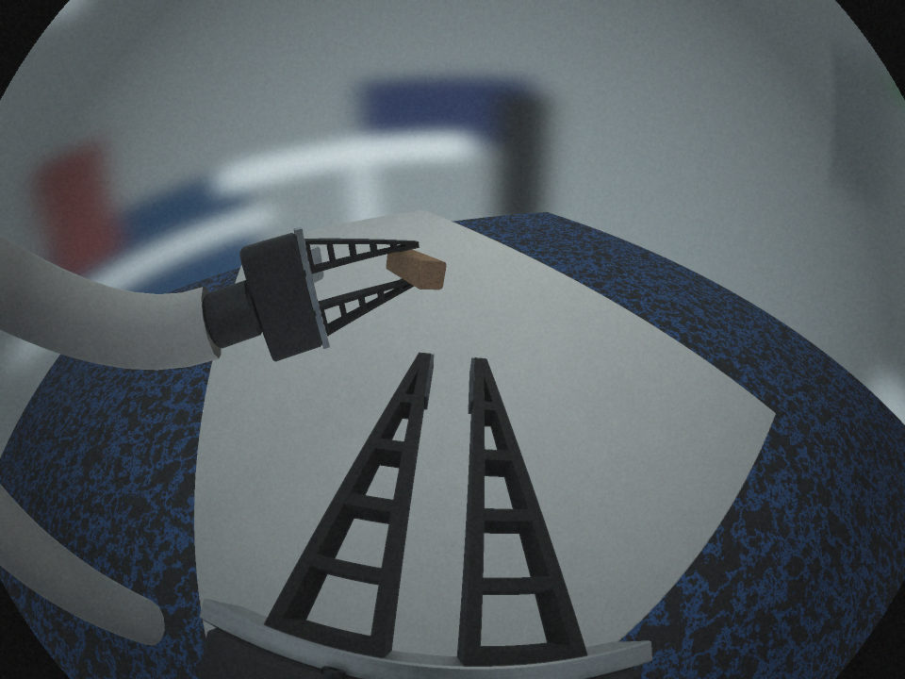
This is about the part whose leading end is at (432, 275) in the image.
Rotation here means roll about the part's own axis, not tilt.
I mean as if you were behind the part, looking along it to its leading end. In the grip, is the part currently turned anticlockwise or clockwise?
anticlockwise
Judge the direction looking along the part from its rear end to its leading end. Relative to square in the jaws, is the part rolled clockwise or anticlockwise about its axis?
anticlockwise
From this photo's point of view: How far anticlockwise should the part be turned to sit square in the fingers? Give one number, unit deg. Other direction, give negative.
15
